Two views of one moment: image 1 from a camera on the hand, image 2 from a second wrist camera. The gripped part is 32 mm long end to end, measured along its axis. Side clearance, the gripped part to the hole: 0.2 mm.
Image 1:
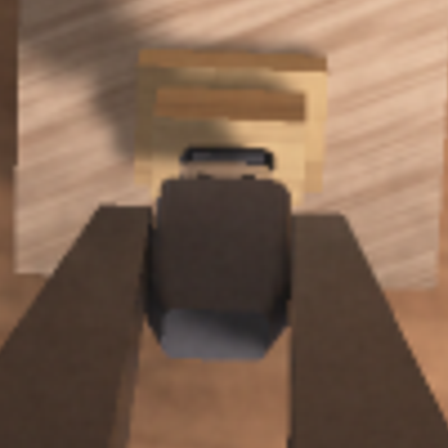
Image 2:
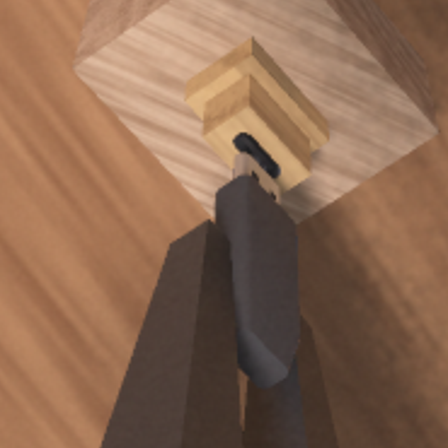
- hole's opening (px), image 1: (228, 161)
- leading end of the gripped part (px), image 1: (226, 176)
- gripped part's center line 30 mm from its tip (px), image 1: (216, 324)
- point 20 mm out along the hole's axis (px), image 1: (221, 251)
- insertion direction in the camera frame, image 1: [0.00, -0.23, 0.97]
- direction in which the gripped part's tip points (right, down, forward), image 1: [0.00, -0.23, 0.97]
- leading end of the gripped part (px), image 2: (256, 174)
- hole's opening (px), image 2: (257, 156)
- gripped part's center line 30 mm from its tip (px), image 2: (254, 346)
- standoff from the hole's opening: 4 mm
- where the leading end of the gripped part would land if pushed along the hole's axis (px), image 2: (256, 156)
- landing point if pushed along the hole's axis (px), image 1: (227, 160)
